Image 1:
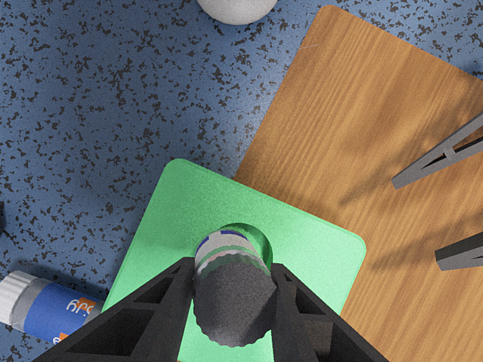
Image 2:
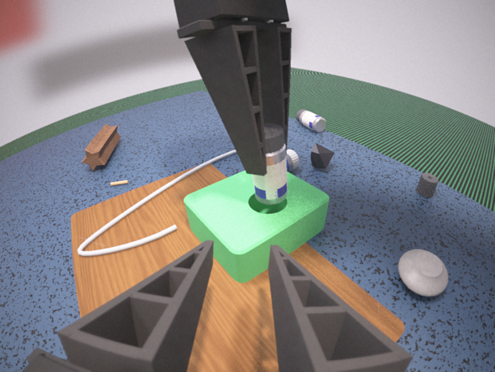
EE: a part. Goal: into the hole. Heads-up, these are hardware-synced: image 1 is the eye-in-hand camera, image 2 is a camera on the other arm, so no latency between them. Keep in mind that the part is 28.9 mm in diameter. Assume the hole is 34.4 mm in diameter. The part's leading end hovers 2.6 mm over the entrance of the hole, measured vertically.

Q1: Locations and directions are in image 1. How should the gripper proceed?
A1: Tilt the part's back end 6° to the left and 2° toward the top of the picture, pivoting on its leading end. Shift the part 6.5 mm to the right. Then guide it straight in.
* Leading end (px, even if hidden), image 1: [224, 257]
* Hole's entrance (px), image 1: [238, 257]
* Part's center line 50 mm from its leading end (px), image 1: [233, 291]
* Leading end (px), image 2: [271, 195]
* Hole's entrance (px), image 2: [267, 201]
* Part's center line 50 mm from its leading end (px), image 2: [266, 145]
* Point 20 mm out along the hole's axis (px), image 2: [267, 182]
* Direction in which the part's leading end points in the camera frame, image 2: [0.13, 0.78, 0.62]
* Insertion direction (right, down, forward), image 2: [0.04, 0.82, 0.57]
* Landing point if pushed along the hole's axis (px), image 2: [271, 197]
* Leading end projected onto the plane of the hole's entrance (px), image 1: [224, 256]
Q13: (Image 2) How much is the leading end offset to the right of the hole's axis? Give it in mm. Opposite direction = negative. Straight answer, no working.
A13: +3.3
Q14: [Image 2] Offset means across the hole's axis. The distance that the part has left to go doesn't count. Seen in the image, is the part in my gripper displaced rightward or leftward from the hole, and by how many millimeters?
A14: Rightward, 3.3 mm
